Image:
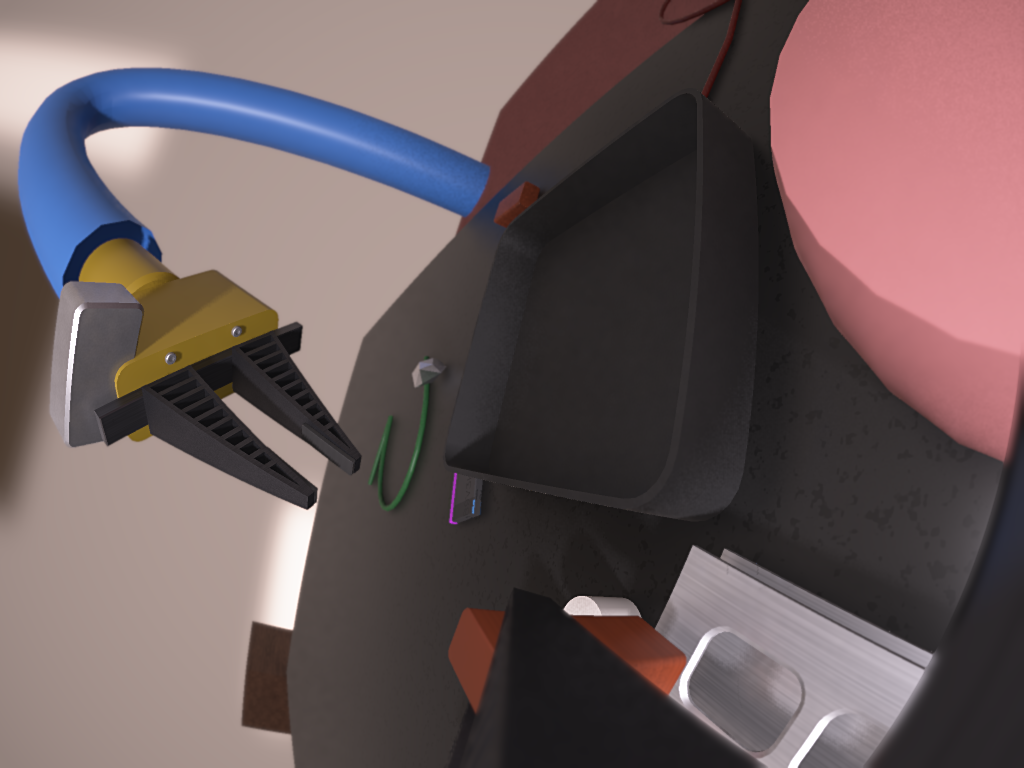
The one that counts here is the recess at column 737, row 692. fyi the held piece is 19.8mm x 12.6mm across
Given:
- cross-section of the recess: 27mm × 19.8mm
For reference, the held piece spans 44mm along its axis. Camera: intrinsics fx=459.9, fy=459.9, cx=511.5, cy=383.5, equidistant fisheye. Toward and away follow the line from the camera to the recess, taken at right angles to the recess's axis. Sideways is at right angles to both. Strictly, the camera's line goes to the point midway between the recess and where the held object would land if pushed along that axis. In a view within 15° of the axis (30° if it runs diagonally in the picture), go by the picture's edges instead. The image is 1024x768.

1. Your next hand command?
Shift the held piece 1.2 cm toward the bottom of the picture and 1.7 cm nearer to the camera. Then guide it straight in.
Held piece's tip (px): (649, 656)
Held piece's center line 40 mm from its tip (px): (490, 662)
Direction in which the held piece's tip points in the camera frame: [0.86, 0.30, 0.41]
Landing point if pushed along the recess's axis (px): (670, 654)
